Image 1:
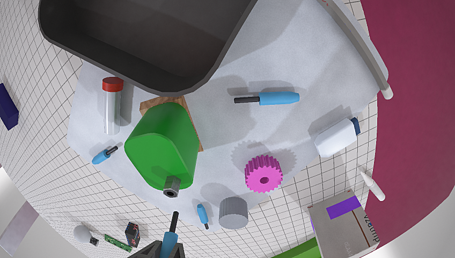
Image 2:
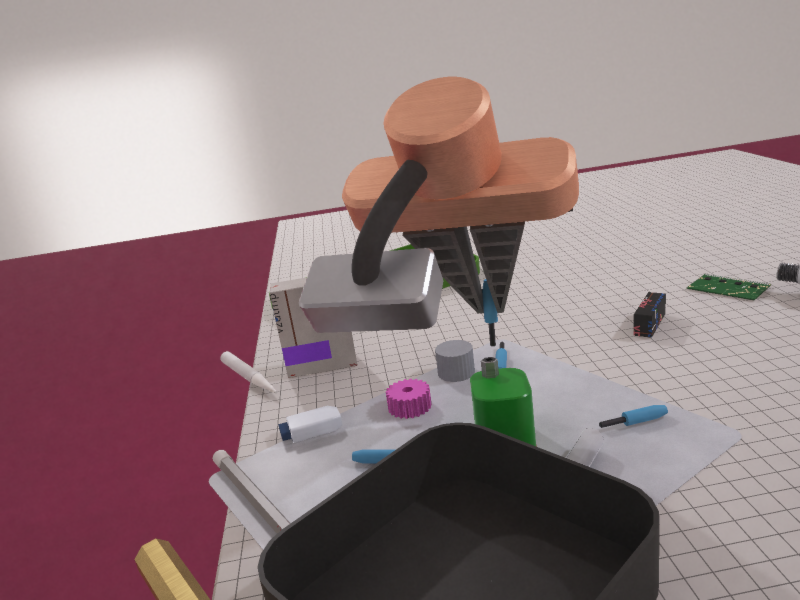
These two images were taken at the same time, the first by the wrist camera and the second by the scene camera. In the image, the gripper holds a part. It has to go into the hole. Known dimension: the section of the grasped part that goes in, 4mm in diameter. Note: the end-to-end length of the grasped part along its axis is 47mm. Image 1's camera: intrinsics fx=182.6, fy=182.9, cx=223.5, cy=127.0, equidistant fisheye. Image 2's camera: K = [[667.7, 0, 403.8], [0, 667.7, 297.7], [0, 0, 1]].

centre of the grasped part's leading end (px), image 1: [176, 212]
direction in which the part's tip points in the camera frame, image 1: [0.03, -0.55, 0.83]
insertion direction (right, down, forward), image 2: [0.12, 0.96, 0.26]
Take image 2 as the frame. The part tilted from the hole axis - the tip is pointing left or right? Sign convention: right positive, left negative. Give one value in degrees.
-1.2
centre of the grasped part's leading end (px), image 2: [493, 345]
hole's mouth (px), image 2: [489, 359]
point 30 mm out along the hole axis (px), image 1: [160, 236]
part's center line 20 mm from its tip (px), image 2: [491, 318]
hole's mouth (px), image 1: [170, 193]
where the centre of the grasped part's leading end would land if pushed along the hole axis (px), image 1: [176, 209]
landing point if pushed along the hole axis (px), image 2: [493, 348]
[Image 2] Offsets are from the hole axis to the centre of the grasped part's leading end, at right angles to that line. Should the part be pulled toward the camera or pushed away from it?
pulled
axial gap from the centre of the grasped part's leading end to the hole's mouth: 2.2 mm
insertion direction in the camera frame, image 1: [0.01, -0.55, 0.83]
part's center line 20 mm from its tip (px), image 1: [170, 237]
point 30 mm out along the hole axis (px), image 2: [484, 316]
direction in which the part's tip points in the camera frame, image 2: [0.10, 0.96, 0.27]
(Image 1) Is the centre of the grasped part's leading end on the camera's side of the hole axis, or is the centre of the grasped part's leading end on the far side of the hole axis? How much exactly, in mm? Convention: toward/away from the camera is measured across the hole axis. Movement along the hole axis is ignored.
18.7 mm to the far side
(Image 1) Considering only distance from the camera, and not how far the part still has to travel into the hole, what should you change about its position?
Move it closer to the camera
